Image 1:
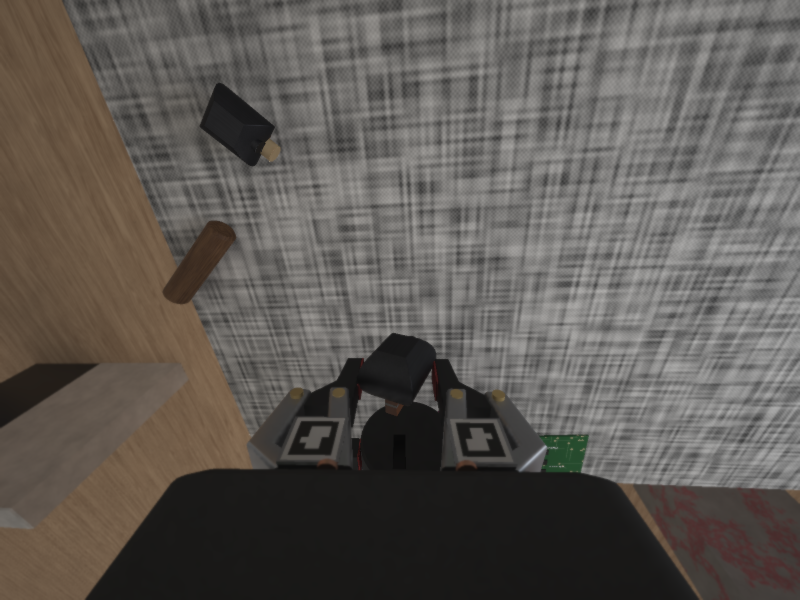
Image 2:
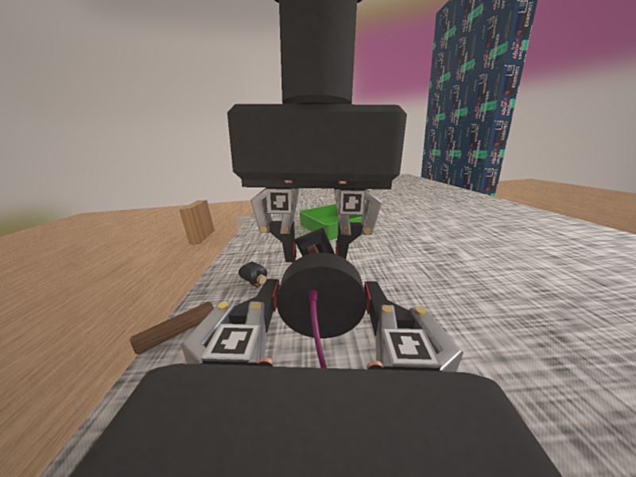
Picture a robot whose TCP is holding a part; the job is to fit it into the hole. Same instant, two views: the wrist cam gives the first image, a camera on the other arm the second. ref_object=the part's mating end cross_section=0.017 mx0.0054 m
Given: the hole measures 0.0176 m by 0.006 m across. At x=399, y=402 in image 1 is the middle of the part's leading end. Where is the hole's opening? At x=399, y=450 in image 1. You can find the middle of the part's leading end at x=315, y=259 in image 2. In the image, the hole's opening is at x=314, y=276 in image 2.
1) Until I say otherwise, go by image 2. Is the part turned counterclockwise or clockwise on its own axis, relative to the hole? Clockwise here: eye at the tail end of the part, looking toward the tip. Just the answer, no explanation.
clockwise

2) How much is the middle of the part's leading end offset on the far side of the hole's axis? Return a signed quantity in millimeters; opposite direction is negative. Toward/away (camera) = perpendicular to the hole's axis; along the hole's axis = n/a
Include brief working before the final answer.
Image 2: tip at x=315, y=259, hole at x=314, y=276
Image 1: tip at x=399, y=402, hole at x=399, y=450
Let g be the gap along the axis, d the offset away from image 2's camera, and s the offset to the right in image 2
s ≈ 0.1 mm
In image 2 it looks 11.7 mm out along the axis: 0.56 g - 0.83 d = 11.7
In image 1 it looks 19.5 mm out along the axis: 0.55 g + 0.84 d + 0.05 s = 19.5
Solving: g = 28.1 mm, d = 4.8 mm
Answer: 4.8

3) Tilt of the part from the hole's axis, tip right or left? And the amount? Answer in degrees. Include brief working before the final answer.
Tip at x=315, y=259
30 mm back along its center line: x=316, y=245
If it were straight, that would be at x=317, y=241
The difference has a component of 0.2 px left
At about 1.22 px/mm, that's 0.2 / 1.22 = 0.2 mm
Its tail end leans asin(0.2 / 30) = 0° that way
Answer: 0°

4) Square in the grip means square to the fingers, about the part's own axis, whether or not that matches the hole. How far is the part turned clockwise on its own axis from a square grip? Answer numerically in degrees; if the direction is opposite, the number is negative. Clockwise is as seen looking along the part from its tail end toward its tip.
24

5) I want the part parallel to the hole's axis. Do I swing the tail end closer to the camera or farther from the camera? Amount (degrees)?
closer, 6°

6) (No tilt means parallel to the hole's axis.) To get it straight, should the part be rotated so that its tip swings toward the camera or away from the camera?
Away from the camera
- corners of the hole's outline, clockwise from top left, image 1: x=393, y=434, x=405, y=434, x=405, y=469, x=392, y=469
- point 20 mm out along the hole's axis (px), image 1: x=399, y=423
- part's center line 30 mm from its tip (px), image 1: x=398, y=344
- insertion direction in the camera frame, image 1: [-0.01, 0.87, 0.49]
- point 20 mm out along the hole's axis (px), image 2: x=315, y=259
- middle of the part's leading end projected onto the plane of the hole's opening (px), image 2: x=314, y=283
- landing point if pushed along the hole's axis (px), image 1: x=399, y=441
